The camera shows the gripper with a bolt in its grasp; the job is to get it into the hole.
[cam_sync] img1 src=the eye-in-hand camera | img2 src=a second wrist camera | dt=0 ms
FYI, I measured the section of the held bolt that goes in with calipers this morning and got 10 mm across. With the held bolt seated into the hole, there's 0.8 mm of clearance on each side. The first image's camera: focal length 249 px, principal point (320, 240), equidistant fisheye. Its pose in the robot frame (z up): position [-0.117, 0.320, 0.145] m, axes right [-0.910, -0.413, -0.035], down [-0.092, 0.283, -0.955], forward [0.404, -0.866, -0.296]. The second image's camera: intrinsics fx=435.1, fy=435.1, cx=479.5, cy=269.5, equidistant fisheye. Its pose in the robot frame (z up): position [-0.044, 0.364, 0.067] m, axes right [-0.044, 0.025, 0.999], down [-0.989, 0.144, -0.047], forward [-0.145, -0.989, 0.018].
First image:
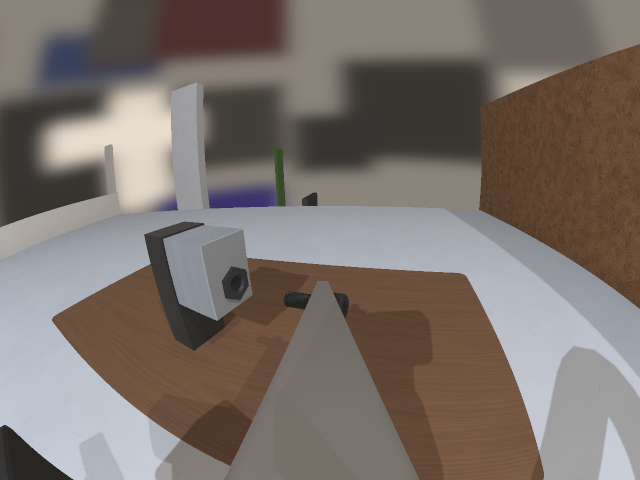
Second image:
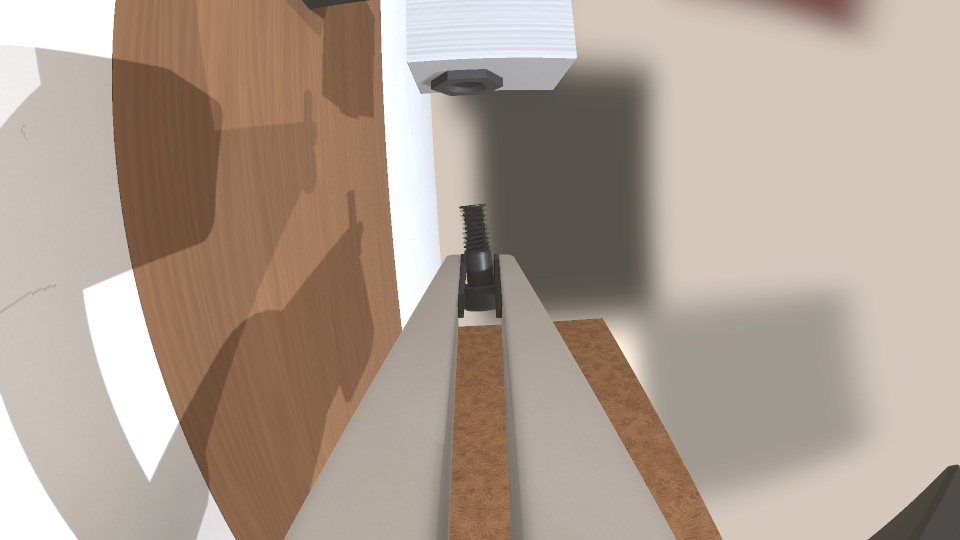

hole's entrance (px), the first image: (237, 283)
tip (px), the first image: (287, 298)
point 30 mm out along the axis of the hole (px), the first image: (272, 292)
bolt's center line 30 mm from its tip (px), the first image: (333, 306)
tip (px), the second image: (472, 205)
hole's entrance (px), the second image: (467, 87)
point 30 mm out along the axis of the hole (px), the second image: (470, 168)
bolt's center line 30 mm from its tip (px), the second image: (481, 288)
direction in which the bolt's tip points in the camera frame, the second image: [-0.11, -0.99, -0.13]
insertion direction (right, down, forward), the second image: [-0.04, -0.99, -0.14]
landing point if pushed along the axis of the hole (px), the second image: (467, 85)
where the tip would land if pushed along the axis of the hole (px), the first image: (235, 285)
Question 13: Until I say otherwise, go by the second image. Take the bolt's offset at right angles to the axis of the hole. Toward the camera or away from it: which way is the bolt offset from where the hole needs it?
Toward
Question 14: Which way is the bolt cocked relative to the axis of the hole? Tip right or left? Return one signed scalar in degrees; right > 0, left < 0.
-4
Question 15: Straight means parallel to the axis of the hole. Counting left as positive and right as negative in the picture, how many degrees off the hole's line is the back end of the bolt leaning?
-4°
